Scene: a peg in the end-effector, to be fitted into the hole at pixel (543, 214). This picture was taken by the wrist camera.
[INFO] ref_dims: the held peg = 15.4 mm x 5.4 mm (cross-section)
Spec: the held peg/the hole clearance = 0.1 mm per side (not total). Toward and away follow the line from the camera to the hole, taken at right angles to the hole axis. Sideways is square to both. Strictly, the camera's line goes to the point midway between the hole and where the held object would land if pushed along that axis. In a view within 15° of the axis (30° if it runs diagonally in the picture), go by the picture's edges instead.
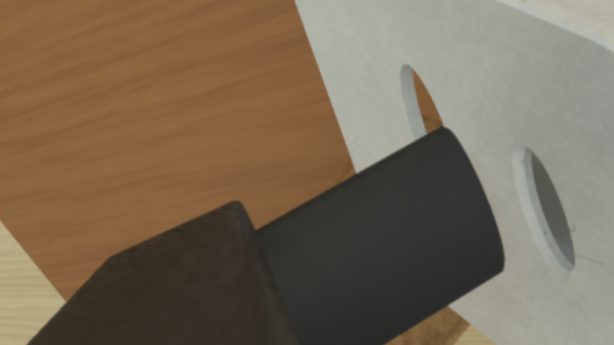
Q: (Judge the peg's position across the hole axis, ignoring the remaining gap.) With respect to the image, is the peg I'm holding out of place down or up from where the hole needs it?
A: up
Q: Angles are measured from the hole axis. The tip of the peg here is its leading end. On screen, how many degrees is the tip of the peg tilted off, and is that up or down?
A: 3.5°, down
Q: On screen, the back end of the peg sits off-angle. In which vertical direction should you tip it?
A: Down
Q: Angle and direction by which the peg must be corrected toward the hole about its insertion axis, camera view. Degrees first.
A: 16.2° clockwise
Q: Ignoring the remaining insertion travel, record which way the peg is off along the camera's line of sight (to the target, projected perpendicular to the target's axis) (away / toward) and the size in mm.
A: Toward, 5.0 mm
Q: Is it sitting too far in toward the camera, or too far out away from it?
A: Too far in toward the camera
